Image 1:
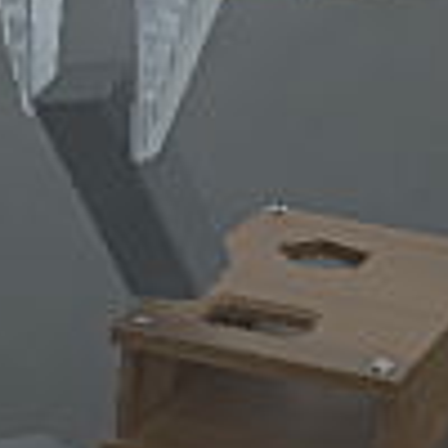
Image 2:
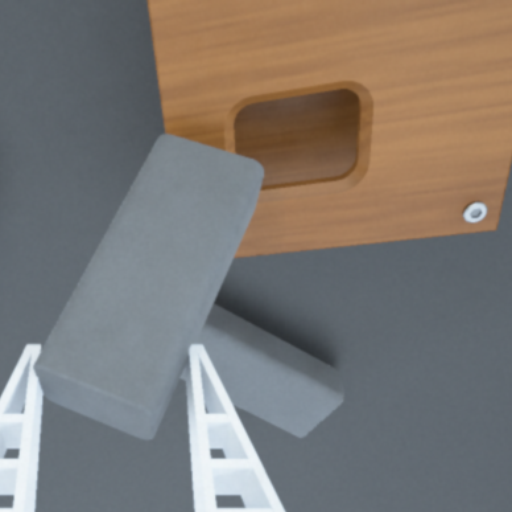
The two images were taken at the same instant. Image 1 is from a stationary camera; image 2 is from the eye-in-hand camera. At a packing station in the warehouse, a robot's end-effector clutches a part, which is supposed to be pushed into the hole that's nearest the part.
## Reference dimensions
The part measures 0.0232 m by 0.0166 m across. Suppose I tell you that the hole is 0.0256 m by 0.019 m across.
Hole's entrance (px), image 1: (256, 315)
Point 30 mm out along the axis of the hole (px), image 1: (267, 194)
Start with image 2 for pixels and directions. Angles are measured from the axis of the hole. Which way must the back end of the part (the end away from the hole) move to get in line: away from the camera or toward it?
Toward it
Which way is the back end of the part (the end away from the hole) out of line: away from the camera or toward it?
Away from the camera
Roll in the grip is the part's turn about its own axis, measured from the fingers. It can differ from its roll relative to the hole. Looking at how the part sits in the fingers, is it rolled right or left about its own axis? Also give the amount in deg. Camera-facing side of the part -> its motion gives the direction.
Left, 3 degrees
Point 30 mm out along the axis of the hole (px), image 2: (312, 206)
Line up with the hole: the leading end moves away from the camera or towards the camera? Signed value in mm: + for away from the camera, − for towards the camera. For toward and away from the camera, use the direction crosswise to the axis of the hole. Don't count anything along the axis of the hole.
-0.3
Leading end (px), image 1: (182, 278)
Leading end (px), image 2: (207, 174)
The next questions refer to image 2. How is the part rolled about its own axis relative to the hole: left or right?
Right
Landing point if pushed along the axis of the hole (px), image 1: (180, 302)
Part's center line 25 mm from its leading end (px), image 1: (140, 194)
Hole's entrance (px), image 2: (296, 146)
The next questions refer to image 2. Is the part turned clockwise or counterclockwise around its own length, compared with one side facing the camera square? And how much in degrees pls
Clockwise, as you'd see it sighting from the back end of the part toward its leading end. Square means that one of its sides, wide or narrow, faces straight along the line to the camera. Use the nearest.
Counterclockwise, 13 degrees
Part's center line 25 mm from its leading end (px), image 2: (162, 266)
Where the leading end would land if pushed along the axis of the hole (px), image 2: (208, 164)
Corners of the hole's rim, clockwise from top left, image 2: (232, 109), (364, 88), (358, 181), (238, 197)
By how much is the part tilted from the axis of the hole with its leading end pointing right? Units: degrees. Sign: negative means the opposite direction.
23
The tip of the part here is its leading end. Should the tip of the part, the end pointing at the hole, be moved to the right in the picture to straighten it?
No
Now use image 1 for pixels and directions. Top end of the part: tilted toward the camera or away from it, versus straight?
Toward
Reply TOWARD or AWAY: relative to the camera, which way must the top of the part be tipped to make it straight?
AWAY
